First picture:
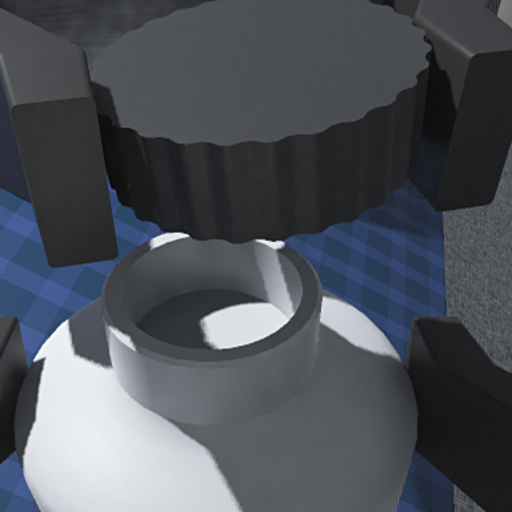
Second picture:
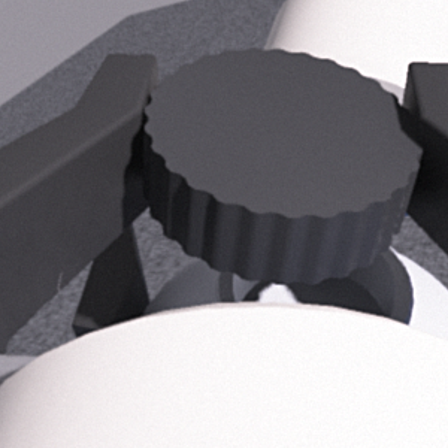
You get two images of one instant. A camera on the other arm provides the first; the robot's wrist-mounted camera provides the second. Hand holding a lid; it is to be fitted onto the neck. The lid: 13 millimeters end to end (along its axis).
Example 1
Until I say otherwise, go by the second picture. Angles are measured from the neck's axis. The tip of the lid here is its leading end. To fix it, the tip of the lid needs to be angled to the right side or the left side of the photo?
It needs to be angled to the right side.
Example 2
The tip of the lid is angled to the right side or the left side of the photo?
It is angled to the left side.
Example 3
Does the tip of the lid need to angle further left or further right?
Further right
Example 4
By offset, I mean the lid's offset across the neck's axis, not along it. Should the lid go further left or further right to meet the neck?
right
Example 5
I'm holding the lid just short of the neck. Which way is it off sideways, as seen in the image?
Left.
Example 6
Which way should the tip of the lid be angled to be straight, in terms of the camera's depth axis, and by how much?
Away from the camera, 2°
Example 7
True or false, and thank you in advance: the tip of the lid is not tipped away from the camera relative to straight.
True
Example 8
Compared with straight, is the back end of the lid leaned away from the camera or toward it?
Away from the camera
